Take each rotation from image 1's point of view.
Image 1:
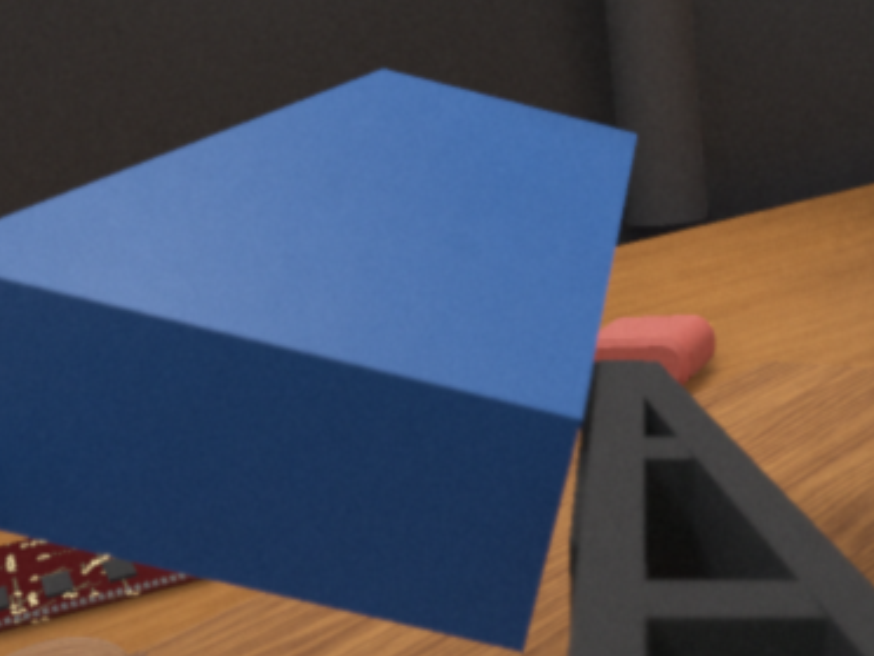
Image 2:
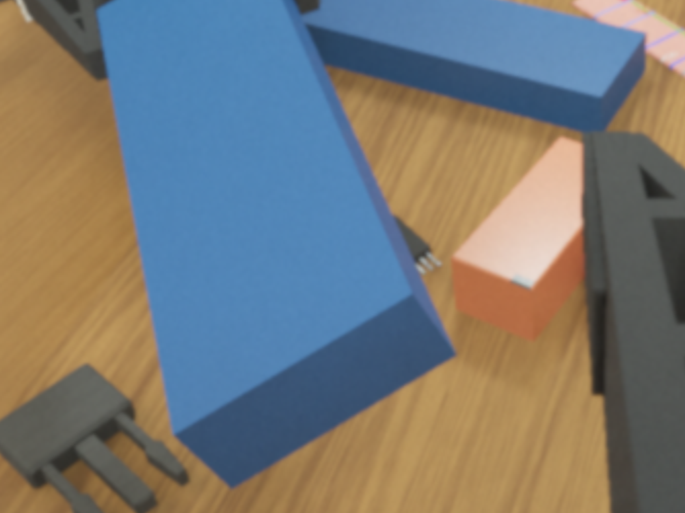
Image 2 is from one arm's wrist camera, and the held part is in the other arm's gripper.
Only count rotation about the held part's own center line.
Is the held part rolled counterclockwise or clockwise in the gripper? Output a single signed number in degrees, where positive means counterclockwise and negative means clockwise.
-14
